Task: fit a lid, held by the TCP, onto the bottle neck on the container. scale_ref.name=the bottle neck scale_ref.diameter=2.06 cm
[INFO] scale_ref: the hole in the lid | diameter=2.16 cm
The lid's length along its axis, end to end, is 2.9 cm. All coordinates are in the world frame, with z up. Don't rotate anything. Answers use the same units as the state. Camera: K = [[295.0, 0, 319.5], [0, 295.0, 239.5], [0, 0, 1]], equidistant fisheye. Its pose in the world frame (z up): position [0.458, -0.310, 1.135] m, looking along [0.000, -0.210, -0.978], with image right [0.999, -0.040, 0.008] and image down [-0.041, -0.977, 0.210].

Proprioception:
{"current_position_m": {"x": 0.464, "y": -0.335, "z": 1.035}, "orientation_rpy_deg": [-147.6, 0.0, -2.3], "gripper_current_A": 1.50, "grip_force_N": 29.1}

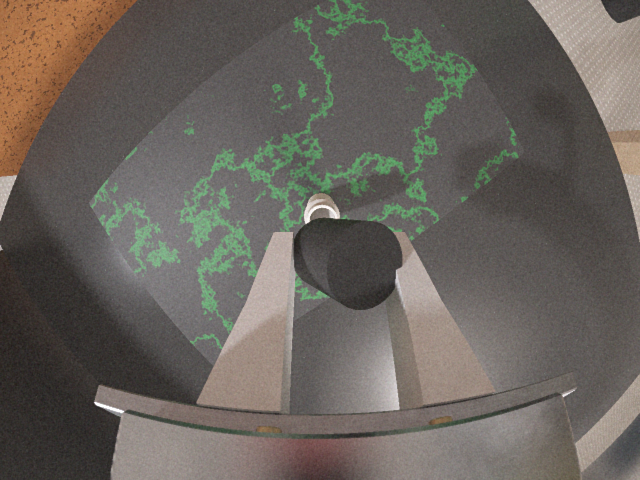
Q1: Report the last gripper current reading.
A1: 1.50 A

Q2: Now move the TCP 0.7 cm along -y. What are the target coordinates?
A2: {"x": 0.464, "y": -0.342, "z": 1.035}
